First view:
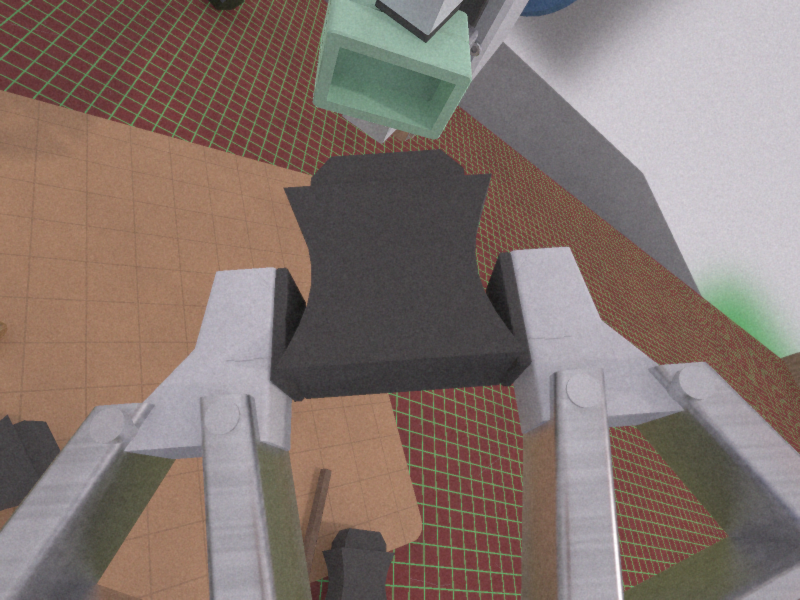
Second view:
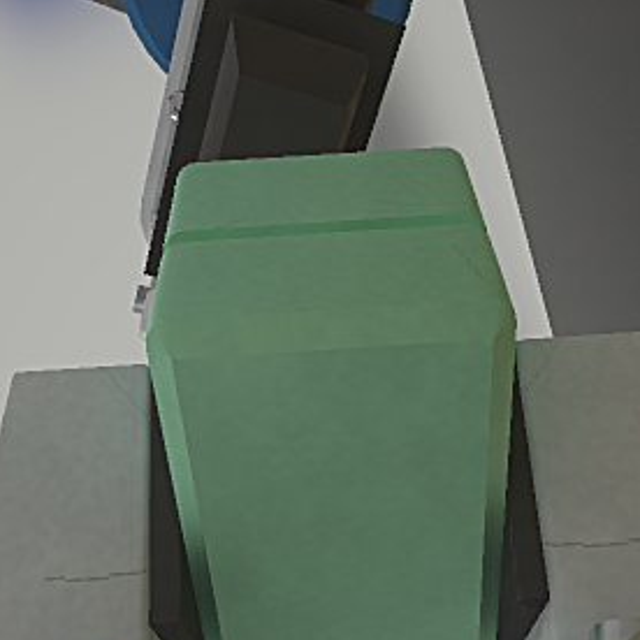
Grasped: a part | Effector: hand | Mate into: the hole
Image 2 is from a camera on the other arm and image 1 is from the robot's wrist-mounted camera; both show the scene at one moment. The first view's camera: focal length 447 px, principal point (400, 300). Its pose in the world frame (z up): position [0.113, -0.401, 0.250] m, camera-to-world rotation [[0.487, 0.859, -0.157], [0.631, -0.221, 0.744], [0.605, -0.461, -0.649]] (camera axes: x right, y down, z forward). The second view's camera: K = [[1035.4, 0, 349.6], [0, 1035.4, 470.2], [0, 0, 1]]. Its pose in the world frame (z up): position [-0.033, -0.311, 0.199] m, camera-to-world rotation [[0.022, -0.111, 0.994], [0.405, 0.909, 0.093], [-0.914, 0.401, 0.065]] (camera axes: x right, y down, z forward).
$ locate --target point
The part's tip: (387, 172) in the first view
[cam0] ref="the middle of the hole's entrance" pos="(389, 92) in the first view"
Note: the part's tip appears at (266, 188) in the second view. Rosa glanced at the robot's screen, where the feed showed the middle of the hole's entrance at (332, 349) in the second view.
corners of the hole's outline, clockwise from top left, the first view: (339, 46), (456, 84), (431, 130), (326, 100)
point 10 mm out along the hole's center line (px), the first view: (388, 124)
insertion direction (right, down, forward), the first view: [0.01, -0.91, 0.42]
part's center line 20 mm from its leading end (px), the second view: (267, 132)
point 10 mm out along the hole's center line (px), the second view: (328, 290)
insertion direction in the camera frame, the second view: [0.05, 0.63, -0.78]
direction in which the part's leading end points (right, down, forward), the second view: [0.06, 0.56, -0.82]
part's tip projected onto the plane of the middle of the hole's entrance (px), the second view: (261, 336)
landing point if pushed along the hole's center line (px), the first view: (390, 70)

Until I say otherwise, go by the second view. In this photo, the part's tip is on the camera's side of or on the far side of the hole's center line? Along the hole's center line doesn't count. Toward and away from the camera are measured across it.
camera's side

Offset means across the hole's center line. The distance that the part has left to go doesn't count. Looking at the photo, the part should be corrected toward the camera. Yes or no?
No

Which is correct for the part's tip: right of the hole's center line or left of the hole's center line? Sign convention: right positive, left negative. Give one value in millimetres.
-5.8

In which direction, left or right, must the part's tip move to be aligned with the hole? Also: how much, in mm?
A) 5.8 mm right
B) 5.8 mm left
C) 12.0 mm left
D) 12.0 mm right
A

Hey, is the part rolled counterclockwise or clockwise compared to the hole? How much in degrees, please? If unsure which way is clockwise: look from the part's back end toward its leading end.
21 deg counterclockwise

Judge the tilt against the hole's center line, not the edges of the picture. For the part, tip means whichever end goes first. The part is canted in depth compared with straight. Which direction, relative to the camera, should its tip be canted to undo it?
Away from the camera

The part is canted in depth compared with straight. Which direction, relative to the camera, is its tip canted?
Toward the camera

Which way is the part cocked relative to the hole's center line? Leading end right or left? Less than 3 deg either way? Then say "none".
none

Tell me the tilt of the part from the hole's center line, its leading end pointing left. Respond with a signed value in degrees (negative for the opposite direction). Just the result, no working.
-1

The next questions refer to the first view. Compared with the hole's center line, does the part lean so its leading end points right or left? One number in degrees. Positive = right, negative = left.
-5

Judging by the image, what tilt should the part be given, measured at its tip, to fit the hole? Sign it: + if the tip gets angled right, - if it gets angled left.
5°
